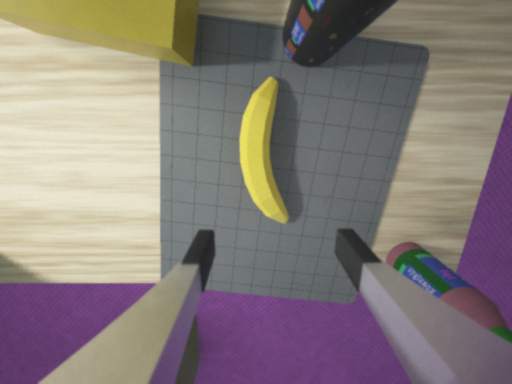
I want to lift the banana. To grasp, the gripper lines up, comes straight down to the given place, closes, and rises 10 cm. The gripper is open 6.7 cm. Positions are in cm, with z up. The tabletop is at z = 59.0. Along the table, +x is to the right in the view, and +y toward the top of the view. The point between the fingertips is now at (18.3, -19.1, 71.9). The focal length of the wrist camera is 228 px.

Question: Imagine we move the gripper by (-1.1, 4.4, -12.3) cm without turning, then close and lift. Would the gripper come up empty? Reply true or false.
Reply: false

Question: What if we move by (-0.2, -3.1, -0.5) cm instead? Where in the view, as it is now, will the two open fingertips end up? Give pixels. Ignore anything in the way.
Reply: (215, 283) and (323, 282)

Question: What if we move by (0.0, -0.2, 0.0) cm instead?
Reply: (215, 245) and (334, 244)

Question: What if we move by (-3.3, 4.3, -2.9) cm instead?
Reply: (166, 156) and (273, 155)

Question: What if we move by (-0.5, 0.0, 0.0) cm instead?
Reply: (206, 242) and (326, 241)

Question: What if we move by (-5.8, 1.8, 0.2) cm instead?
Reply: (101, 213) and (229, 212)

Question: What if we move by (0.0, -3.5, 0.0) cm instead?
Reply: (218, 293) and (329, 292)

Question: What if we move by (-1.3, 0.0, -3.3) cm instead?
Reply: (204, 218) and (300, 217)

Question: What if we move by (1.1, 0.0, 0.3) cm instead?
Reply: (233, 244) and (356, 243)
